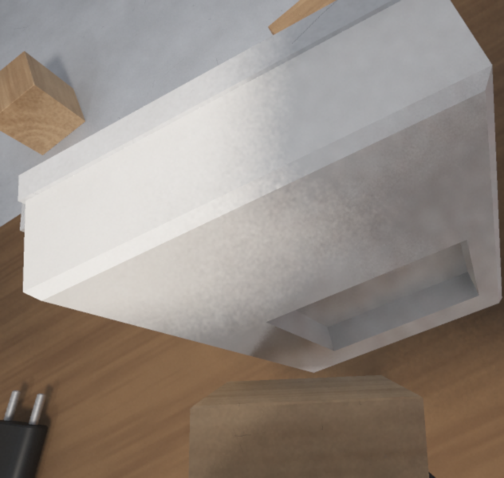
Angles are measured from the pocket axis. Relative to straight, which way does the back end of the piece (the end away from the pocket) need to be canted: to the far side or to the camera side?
Camera side
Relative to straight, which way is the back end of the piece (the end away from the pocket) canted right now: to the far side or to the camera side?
Far side
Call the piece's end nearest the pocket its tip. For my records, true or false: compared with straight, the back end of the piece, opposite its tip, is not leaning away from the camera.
False
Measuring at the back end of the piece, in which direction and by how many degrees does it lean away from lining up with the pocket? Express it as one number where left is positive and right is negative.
+15.2°
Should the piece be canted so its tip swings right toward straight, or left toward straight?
Left
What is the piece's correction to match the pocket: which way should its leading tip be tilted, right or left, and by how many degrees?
Left, 15.2 degrees
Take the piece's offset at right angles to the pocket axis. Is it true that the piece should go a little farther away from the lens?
Yes
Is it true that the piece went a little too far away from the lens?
No
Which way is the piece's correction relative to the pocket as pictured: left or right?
Right
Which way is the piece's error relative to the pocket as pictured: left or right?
Left
